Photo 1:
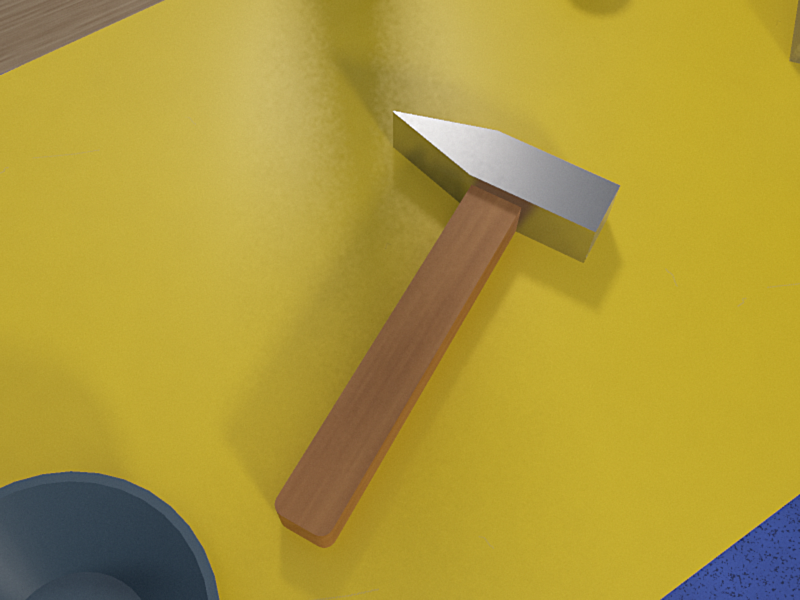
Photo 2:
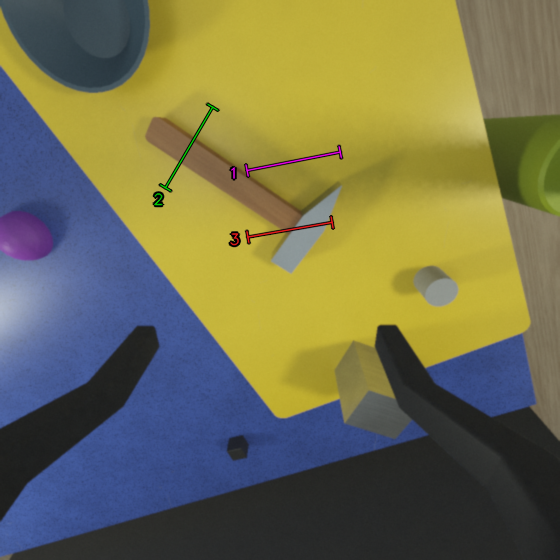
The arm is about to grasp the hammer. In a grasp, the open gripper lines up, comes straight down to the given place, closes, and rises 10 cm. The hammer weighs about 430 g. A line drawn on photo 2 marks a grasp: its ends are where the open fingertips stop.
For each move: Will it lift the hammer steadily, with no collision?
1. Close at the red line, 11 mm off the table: Yes
